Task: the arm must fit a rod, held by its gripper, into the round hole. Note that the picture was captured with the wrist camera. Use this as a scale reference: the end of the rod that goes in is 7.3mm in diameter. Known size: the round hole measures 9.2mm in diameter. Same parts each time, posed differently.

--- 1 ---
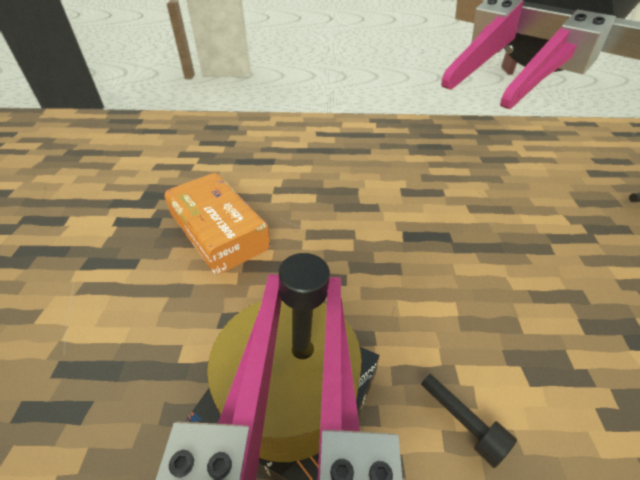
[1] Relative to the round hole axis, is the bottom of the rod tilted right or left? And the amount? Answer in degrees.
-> 3° left
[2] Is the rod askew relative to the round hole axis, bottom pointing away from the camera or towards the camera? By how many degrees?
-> 1° away
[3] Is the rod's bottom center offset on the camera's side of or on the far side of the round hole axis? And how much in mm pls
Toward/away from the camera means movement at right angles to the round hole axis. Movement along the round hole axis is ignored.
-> 1.6 mm to the camera's side
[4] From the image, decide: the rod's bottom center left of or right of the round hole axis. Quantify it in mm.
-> 0.4 mm left
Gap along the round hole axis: 8.0 mm

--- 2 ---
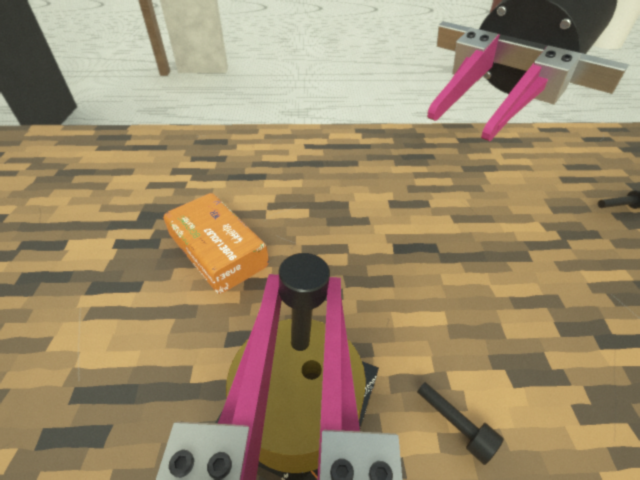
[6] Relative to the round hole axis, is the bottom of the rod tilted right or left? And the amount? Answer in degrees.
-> 3° left
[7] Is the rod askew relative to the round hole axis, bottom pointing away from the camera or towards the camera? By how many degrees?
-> 1° towards
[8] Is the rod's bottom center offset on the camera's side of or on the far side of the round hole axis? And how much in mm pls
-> 2.3 mm to the camera's side
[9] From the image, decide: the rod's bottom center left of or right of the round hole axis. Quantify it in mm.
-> 4.3 mm left
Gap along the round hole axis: 28.3 mm

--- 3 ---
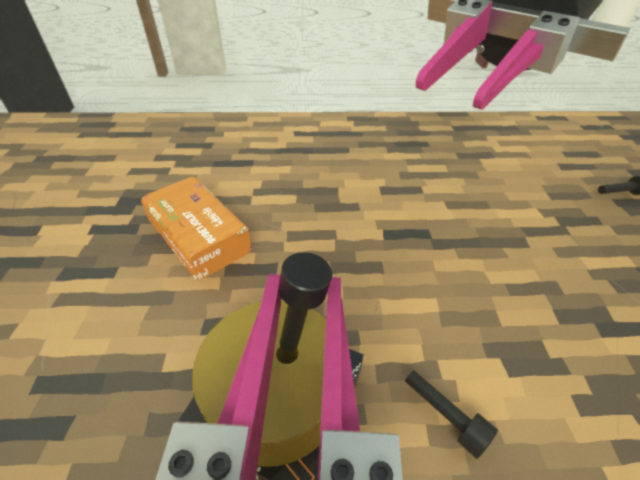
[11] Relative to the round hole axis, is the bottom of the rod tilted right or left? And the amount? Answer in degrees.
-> 11° left
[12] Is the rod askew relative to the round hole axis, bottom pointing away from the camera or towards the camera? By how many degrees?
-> 0°
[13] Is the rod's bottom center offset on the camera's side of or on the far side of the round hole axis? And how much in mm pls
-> 1.8 mm to the camera's side
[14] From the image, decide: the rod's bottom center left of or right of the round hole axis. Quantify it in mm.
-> 1.0 mm right
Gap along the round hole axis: 11.0 mm

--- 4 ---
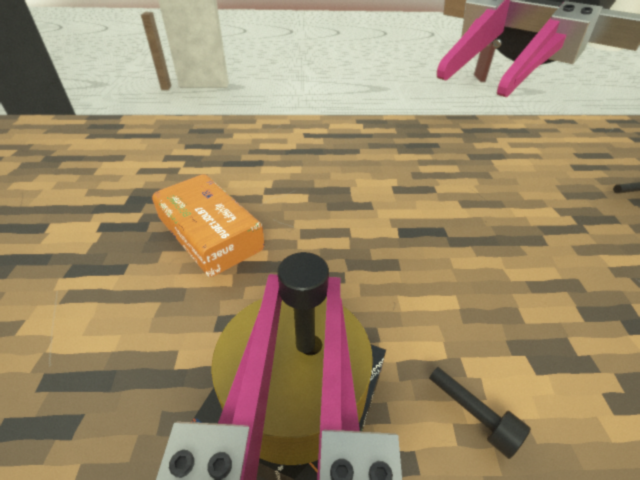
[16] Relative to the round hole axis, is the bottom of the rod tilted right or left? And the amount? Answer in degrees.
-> 0°
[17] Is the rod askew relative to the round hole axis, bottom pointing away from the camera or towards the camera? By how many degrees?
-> 0°
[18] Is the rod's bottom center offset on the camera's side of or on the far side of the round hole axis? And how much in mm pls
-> 0.6 mm to the camera's side
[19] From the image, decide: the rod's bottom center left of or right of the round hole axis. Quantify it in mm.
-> 2.0 mm left
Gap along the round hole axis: 1.3 mm

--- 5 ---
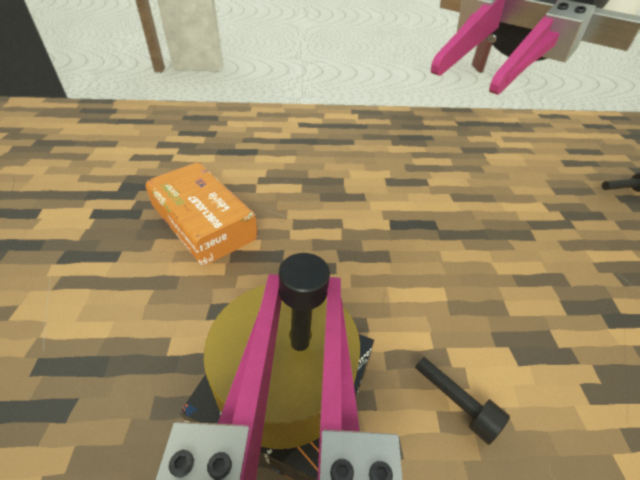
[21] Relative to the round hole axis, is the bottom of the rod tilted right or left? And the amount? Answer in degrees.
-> 2° left
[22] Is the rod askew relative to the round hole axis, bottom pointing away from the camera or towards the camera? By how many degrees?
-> 0°
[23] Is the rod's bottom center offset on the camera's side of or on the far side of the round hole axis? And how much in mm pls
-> 4.9 mm to the camera's side
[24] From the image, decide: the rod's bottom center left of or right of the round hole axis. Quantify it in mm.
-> 0.2 mm left
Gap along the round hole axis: 2.2 mm

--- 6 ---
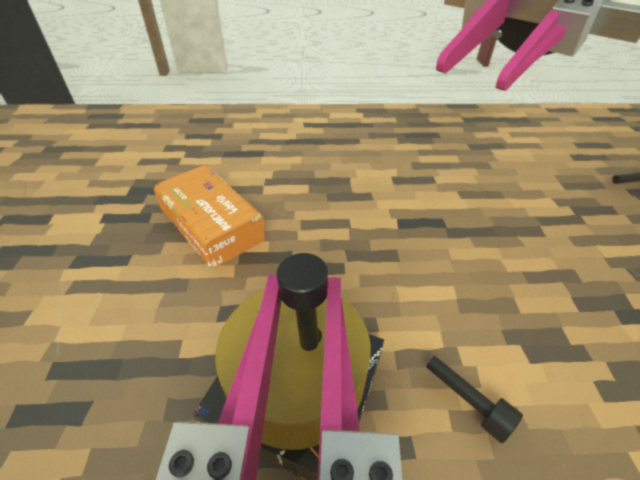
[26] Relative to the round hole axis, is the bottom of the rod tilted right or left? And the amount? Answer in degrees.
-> 2° right
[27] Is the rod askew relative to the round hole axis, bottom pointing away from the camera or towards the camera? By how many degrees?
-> 0°
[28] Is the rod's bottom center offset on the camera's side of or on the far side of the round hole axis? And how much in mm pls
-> 4.6 mm to the camera's side
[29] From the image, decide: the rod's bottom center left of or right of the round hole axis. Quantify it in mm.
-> 0.7 mm left
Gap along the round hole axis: 2.9 mm

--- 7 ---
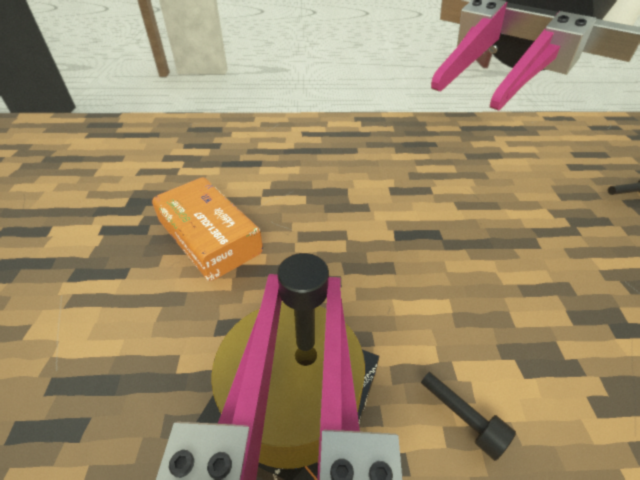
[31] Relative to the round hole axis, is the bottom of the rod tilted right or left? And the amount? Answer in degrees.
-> 0°
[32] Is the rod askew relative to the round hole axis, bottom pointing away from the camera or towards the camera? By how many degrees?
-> 0°
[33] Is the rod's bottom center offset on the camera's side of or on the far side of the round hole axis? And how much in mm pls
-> 0.0 mm
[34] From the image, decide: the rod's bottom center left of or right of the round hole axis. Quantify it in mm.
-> 0.0 mm
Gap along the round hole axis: 10.2 mm

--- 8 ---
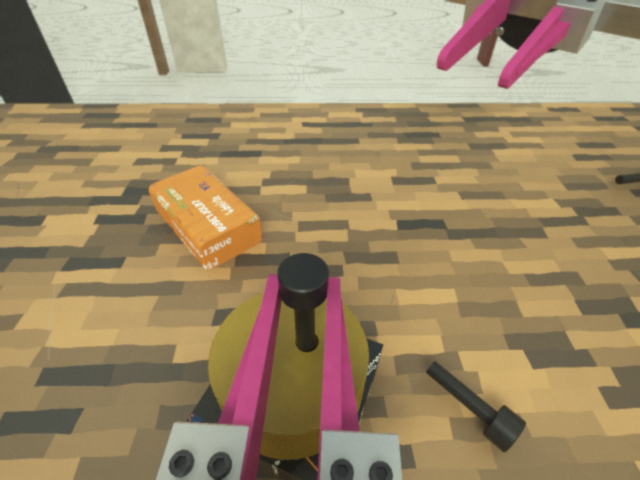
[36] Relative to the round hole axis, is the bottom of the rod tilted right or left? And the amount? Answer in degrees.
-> 0°
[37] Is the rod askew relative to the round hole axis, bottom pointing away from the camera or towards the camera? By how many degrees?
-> 0°
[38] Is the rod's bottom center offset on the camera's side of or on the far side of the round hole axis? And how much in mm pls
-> 0.4 mm to the camera's side
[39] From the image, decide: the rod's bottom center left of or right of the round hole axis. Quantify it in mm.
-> 0.6 mm left
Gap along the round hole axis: 0.2 mm
